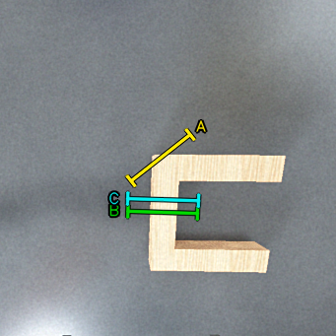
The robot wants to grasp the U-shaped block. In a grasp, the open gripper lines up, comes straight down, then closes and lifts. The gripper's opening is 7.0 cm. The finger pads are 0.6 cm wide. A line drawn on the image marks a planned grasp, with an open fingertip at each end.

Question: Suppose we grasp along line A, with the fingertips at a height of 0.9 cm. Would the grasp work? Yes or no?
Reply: No
